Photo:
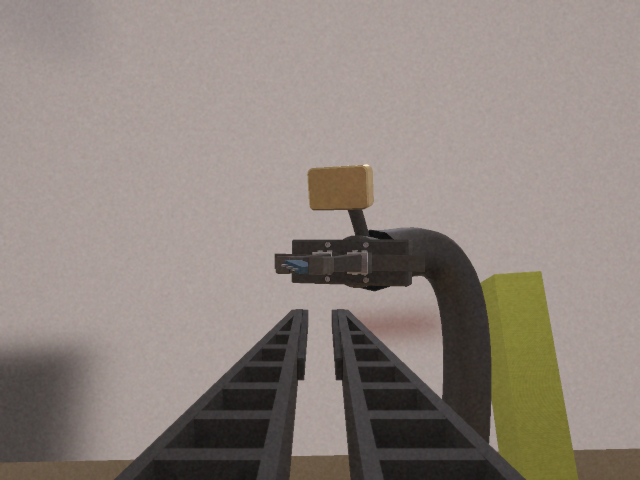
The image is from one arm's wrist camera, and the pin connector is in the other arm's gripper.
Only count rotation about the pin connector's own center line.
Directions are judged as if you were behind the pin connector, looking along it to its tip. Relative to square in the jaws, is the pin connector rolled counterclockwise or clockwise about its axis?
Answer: counterclockwise
